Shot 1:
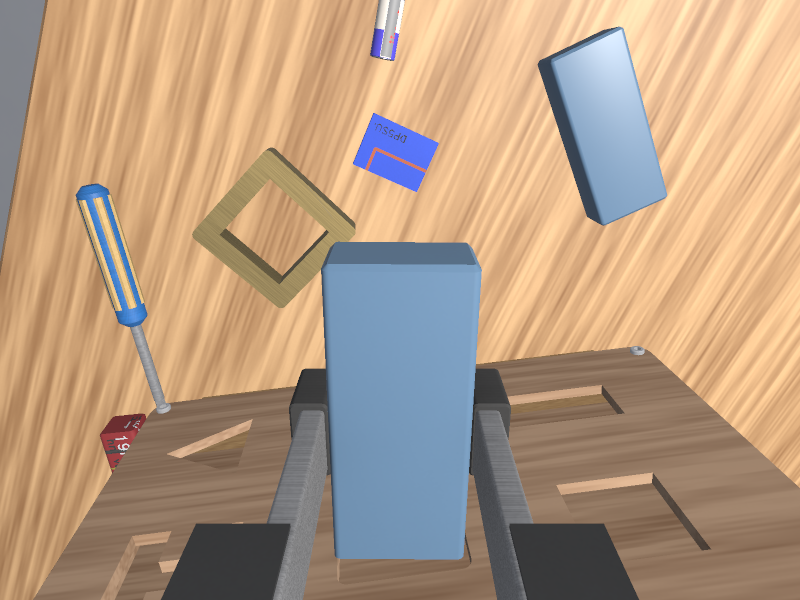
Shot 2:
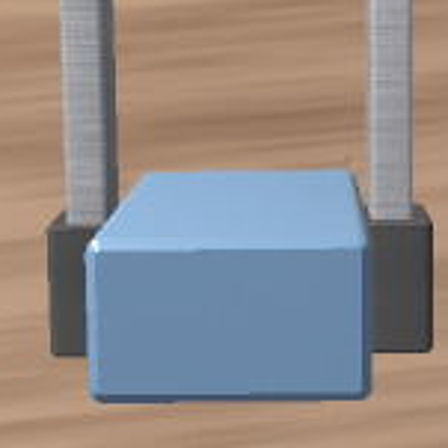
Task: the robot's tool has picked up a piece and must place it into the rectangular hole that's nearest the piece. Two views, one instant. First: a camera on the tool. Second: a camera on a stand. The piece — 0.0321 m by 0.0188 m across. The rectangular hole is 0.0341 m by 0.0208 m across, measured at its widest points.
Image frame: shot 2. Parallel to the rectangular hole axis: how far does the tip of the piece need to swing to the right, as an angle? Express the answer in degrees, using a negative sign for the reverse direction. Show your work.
Tip at (249,232)
50 mm back along its center line: (237,284)
If it were straight, that would be at (279,281)
The difference has a component of 41.0 px to the left
At about 7.98 px/mm, that's 41.0 / 7.98 = 5.1 mm
Its rear end leans asin(5.1 / 50) = 6° that way, so its tip points to the right
Answer: -6
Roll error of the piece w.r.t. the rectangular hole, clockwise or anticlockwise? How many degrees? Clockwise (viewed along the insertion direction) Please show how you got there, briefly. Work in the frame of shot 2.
Across its tip, its midline runs from (151,233) to (348,231)
Matched to the rectangular hole, that would run from (151,240) to (348,224)
So it's rolled about 4° clockwise
Answer: clockwise, 4 degrees
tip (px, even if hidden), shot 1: (399,533)
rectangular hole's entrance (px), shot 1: (402,543)
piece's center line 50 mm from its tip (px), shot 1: (400,364)
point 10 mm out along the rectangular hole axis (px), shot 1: (398,514)
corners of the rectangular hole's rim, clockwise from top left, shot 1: (338,523), (459,507), (473,567), (336,585)
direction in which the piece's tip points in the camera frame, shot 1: [-0.01, 0.93, 0.36]
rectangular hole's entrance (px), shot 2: (245,230)
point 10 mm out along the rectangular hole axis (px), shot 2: (250,238)
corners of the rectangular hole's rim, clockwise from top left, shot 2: (126,172), (350,151), (361,286), (140,309)
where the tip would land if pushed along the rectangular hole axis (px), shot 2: (248,229)
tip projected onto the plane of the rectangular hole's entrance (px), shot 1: (400,544)
